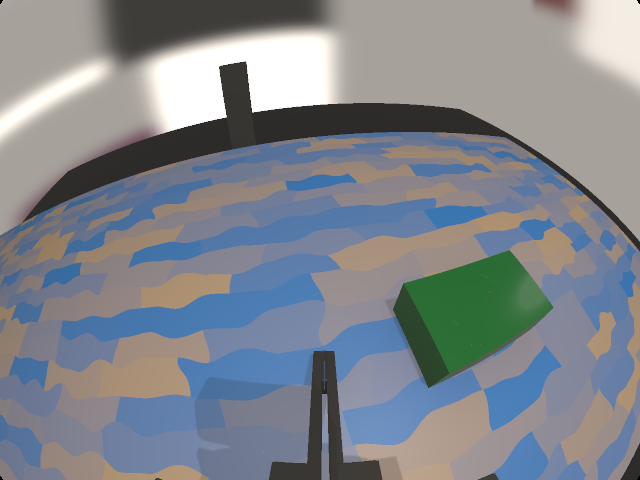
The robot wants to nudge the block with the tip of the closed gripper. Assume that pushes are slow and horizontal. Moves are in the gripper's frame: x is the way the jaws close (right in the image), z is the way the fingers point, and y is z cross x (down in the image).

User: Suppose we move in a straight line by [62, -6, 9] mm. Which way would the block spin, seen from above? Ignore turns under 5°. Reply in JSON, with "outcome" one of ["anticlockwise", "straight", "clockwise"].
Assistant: {"outcome": "straight"}

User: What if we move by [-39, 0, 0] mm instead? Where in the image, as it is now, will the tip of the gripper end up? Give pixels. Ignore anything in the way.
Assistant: [256, 355]
